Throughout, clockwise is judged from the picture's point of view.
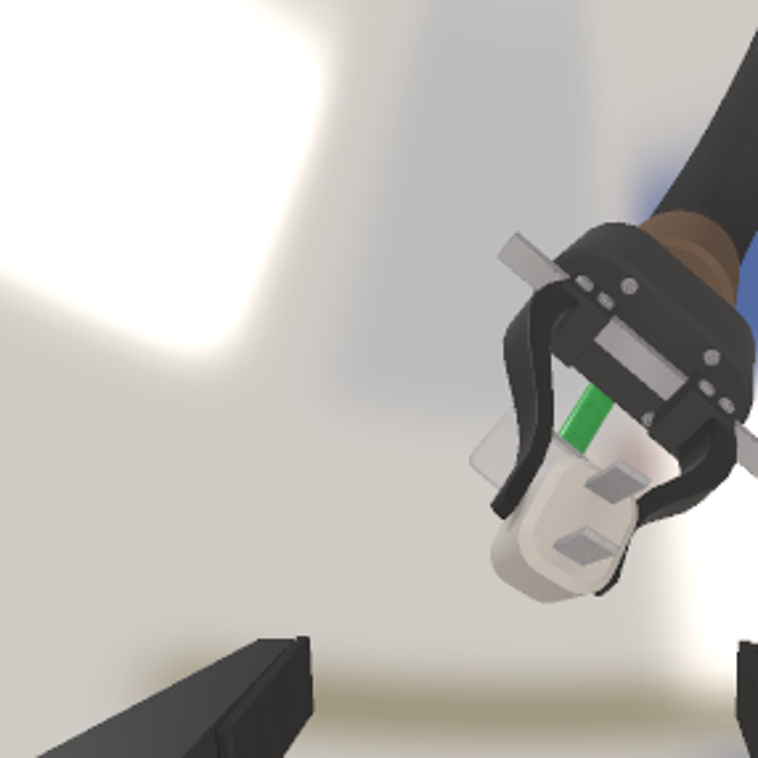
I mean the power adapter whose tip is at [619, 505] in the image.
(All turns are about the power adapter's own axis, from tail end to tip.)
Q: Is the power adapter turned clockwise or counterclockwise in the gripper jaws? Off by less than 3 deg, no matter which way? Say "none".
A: counterclockwise
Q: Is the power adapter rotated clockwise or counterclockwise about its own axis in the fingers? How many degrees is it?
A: counterclockwise, 8 deg
